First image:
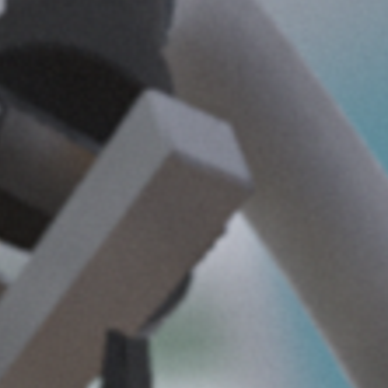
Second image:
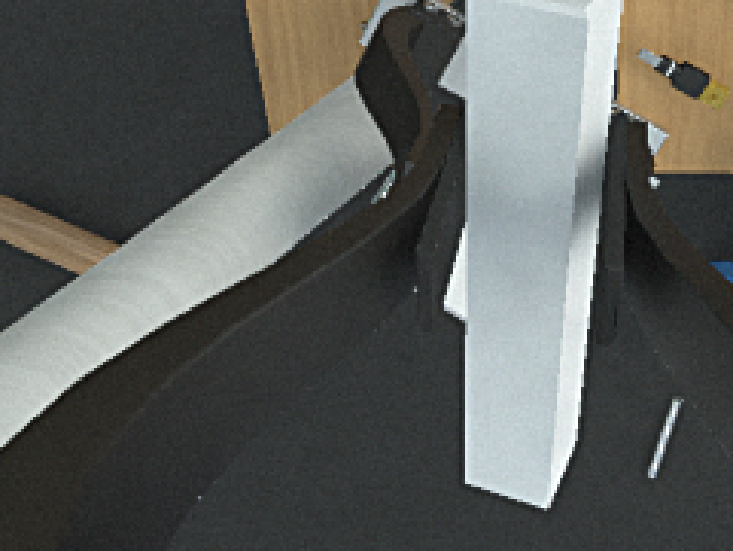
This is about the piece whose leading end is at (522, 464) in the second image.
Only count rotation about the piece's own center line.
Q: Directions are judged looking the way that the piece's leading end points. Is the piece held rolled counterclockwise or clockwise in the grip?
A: Clockwise
